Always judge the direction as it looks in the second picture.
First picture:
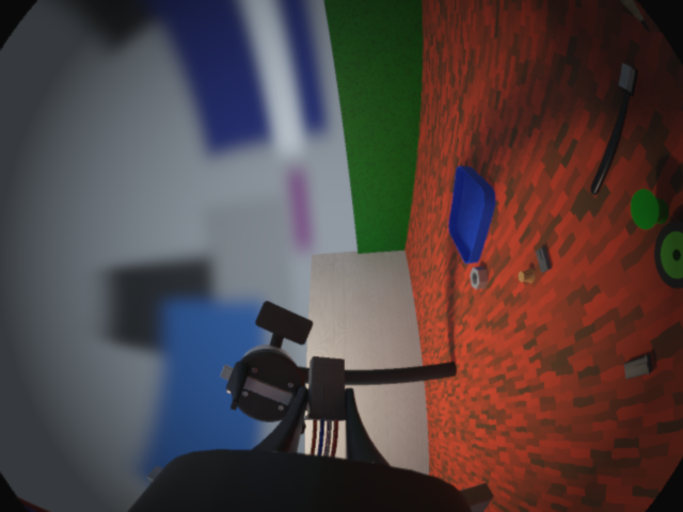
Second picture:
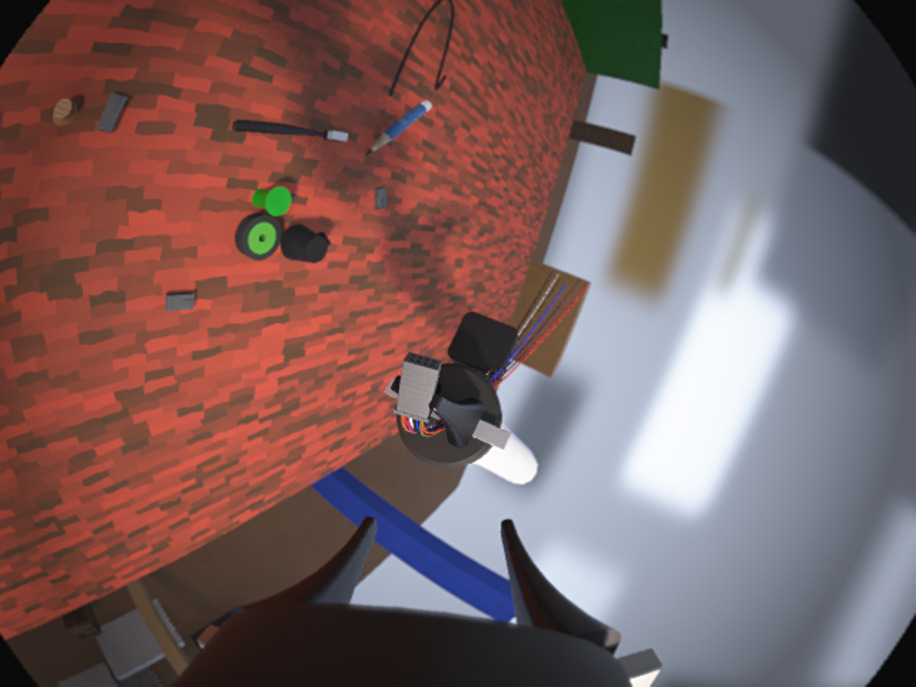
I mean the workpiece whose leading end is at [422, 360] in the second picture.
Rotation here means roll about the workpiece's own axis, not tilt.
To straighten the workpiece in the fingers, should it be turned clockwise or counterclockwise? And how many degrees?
clockwise, 16 degrees
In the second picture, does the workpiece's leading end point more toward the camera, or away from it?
toward
